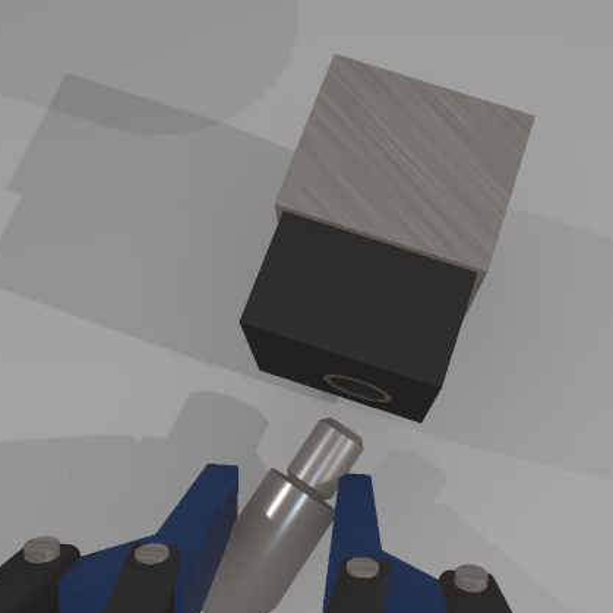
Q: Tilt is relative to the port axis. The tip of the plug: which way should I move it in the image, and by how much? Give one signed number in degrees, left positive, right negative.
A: 15°

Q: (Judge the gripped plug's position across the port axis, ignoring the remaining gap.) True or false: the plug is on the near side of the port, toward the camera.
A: False

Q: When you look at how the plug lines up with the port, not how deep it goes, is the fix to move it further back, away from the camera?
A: No

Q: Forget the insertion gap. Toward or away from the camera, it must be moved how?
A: Toward the camera

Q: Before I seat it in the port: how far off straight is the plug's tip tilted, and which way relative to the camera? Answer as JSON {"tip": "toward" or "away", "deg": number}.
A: {"tip": "toward", "deg": 8}
